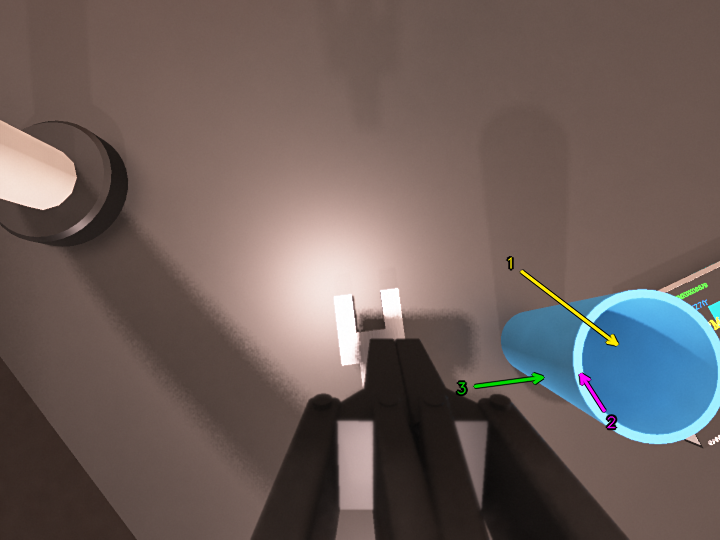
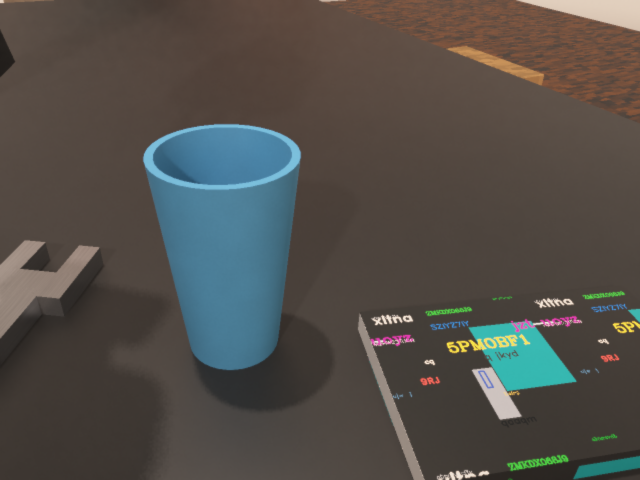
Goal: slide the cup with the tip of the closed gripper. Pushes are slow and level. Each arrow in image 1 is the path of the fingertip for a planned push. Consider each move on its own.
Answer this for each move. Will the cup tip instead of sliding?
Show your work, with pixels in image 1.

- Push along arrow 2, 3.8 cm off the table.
Center of mass: (574, 350)
Path: (604, 410) to (581, 374)
The push is 3.8 cm up, and the edge of the base is 2.1 cm past the center of mass.
Tipping takes table friction over about 0.6, and most tables have less.
Answer: No.

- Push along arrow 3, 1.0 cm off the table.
Center of mass: (574, 350)
Path: (475, 386) to (542, 377)
The push is 1.0 cm up, and the edge of the base is 2.2 cm past the center of mass.
Tipping takes table friction over about 2.2, and most tables have less.
Answer: No.
